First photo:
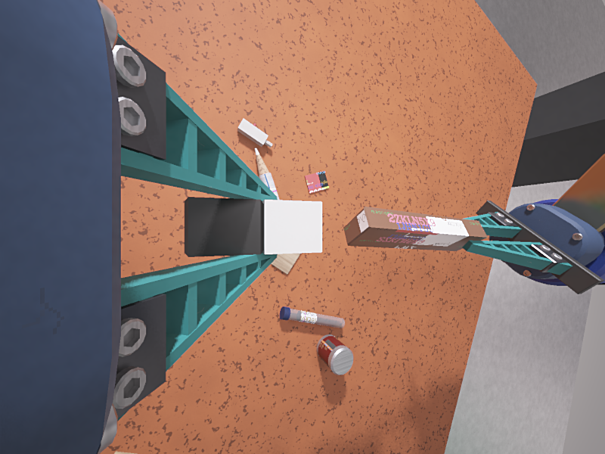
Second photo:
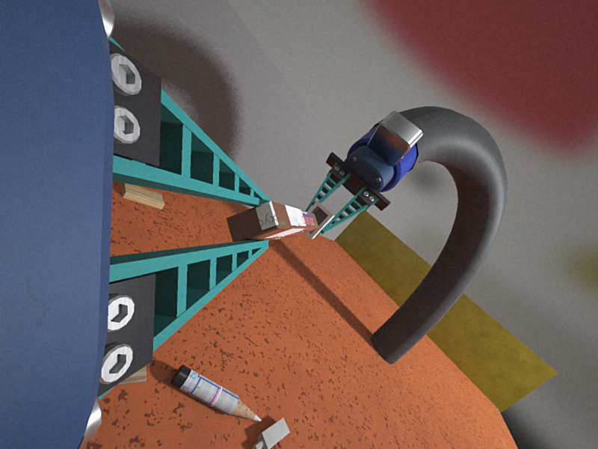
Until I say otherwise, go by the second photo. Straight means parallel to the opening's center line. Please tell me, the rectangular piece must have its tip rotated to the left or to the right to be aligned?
To the left.
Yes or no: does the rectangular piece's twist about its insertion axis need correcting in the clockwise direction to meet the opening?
No
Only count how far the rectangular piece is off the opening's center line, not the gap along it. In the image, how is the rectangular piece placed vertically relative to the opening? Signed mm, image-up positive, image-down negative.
-5 mm
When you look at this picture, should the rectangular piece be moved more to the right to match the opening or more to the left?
right
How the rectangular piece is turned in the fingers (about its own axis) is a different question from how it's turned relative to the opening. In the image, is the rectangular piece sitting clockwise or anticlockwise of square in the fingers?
anticlockwise
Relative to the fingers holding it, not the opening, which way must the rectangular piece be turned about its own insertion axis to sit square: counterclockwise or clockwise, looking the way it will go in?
Clockwise
